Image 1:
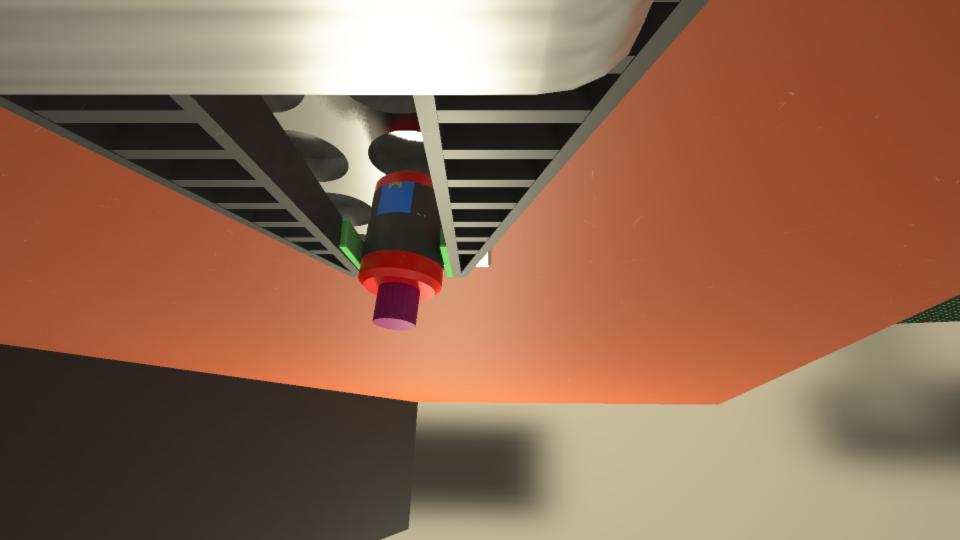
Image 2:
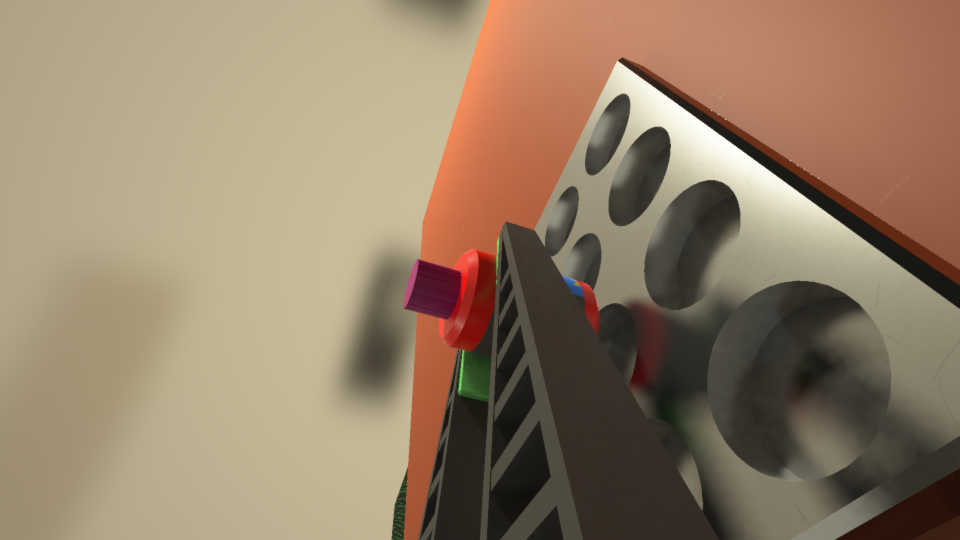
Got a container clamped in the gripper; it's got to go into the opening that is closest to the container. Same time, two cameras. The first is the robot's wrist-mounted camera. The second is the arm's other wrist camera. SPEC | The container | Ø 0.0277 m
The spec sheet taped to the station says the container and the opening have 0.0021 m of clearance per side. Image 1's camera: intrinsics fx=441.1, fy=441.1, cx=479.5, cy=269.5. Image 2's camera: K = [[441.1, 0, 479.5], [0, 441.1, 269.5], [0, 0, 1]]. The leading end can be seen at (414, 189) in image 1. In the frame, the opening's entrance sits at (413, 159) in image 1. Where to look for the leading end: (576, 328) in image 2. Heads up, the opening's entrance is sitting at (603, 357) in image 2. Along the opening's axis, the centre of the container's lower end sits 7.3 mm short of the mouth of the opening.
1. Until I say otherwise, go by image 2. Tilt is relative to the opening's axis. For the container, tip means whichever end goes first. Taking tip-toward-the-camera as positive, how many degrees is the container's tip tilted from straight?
-4 degrees

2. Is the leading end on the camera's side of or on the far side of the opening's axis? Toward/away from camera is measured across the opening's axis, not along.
Far side

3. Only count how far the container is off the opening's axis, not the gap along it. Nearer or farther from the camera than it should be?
farther

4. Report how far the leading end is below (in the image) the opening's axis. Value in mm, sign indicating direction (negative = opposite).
-5.9

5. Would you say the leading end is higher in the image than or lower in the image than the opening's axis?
Higher
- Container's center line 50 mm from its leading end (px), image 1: (394, 321)
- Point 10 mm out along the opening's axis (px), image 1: (411, 184)
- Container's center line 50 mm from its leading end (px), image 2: (414, 284)
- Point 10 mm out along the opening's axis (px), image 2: (572, 348)
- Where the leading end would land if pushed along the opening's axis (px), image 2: (597, 334)
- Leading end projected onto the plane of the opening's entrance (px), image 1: (416, 172)
